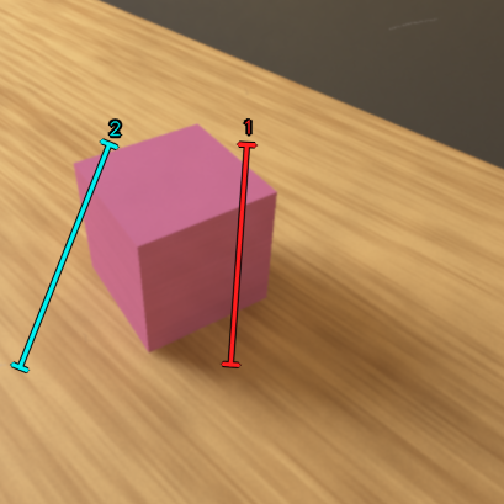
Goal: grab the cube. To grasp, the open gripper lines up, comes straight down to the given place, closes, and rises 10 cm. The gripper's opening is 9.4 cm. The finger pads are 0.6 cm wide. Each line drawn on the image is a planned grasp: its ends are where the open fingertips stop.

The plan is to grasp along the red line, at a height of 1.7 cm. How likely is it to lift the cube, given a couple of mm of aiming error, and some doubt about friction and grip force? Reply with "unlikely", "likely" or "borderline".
unlikely
